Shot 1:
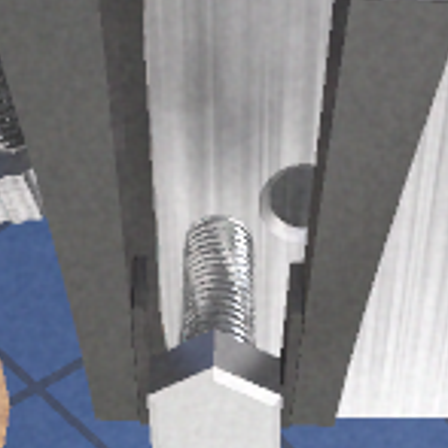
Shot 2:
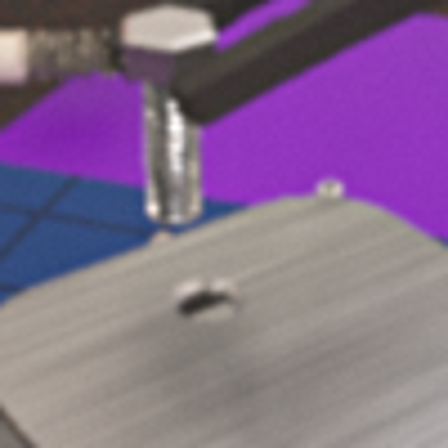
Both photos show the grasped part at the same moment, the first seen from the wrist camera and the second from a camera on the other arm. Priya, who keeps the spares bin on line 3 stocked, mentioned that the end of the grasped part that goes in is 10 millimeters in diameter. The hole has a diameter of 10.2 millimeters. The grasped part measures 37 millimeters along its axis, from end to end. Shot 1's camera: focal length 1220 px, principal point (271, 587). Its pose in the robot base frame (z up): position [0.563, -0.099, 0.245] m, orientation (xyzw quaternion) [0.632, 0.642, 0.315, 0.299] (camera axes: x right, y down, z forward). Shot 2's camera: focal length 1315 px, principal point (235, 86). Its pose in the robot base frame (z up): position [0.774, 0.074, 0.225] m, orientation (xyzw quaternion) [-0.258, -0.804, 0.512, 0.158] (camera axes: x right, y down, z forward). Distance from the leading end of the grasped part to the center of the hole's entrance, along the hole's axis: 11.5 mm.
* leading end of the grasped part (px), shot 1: (219, 243)
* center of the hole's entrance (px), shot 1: (304, 204)
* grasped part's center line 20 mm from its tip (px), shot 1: (217, 337)
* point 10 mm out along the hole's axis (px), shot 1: (306, 246)
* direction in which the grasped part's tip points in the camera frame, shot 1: [-0.01, -0.78, 0.62]
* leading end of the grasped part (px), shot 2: (175, 211)
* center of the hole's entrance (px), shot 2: (207, 298)
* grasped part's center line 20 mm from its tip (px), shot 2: (171, 112)
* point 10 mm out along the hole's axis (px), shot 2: (206, 250)
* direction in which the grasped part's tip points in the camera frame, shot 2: [0.01, 0.91, 0.42]
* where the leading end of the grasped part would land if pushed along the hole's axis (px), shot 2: (177, 265)
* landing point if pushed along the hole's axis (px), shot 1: (220, 195)

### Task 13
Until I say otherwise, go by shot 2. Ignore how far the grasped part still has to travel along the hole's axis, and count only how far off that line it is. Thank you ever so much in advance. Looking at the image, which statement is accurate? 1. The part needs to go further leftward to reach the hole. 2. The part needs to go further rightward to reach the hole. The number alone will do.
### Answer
2

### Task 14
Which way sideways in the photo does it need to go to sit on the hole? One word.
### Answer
right

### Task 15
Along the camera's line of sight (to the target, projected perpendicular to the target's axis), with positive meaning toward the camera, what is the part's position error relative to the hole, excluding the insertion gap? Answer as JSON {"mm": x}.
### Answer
{"mm": -11.0}

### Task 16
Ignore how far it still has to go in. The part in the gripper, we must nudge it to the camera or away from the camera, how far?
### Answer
To the camera, 11.0 mm.

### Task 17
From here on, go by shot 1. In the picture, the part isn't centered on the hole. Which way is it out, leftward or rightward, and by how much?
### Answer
Leftward, 12.1 mm

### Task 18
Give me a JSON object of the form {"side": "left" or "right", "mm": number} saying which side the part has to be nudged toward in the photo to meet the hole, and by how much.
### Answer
{"side": "right", "mm": 12.1}

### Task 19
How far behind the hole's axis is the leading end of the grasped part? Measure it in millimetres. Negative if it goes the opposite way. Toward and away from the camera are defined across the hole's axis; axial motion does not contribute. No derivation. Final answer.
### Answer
-1.8
